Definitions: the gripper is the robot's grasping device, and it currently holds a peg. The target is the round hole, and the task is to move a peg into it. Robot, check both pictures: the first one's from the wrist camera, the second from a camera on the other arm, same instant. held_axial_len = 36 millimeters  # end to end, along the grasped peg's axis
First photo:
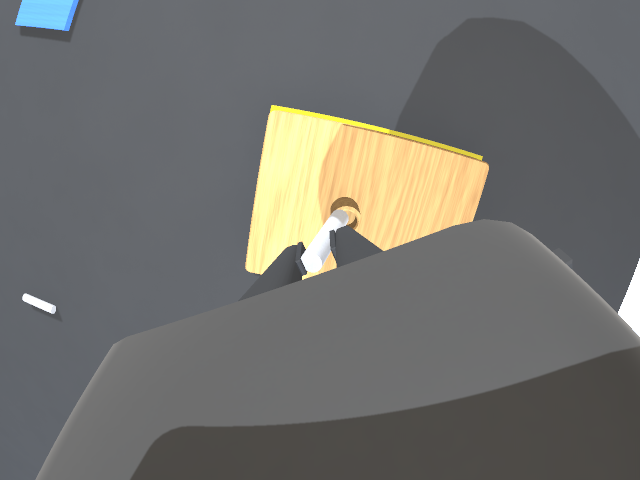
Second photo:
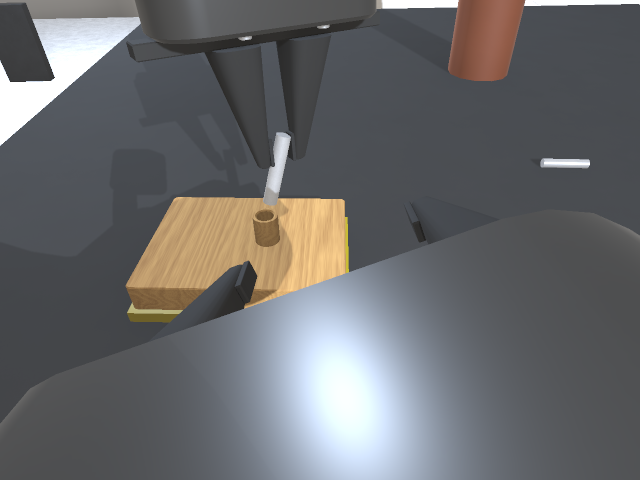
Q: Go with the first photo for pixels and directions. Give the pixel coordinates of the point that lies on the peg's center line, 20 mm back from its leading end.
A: (325, 239)
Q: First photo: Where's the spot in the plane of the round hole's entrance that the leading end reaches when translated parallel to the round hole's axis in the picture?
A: (339, 210)
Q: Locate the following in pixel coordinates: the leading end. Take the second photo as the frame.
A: (269, 202)
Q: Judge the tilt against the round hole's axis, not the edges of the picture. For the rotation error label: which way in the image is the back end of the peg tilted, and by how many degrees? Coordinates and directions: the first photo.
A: Left, 16.4°
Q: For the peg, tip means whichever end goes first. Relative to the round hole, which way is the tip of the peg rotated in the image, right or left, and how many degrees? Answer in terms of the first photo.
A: Right, 16.4 degrees
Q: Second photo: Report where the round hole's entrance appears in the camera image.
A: (265, 215)
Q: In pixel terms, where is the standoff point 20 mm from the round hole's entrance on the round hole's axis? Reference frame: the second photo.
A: (261, 183)
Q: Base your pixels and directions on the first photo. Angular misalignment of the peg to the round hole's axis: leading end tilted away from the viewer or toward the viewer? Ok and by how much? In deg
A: 4.1 degrees toward
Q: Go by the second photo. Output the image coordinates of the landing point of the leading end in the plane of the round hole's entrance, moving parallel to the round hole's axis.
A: (271, 219)
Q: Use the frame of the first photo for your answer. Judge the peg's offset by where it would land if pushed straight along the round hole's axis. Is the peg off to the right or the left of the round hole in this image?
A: The left
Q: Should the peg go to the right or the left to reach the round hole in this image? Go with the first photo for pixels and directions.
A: The right
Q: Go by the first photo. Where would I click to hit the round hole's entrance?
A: (346, 221)
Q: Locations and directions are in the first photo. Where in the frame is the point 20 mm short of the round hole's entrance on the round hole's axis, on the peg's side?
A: (348, 237)
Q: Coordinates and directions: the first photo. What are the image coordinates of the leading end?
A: (339, 217)
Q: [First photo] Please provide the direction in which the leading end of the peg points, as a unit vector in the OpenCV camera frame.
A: [0.30, -0.44, 0.84]
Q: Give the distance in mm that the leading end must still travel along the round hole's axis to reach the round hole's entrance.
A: 11.3 mm
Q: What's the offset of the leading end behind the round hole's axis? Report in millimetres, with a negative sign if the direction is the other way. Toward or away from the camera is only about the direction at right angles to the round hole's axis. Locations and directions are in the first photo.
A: -5.6
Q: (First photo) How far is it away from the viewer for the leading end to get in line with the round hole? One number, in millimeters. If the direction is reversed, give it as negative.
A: 5.6
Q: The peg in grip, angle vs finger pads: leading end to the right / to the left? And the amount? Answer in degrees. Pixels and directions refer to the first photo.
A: 16.9 degrees right
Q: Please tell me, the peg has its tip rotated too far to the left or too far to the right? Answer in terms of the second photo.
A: Too far to the left.
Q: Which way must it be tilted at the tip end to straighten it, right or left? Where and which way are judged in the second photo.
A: right
